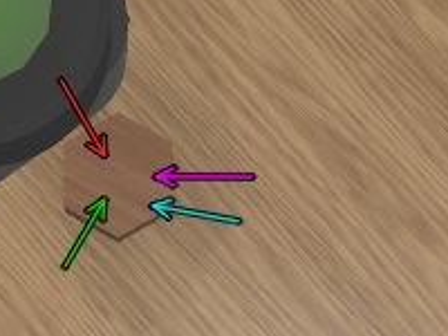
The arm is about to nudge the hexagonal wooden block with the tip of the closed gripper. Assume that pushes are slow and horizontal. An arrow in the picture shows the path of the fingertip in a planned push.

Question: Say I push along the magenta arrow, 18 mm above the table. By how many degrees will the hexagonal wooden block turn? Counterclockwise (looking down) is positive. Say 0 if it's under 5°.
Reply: 0
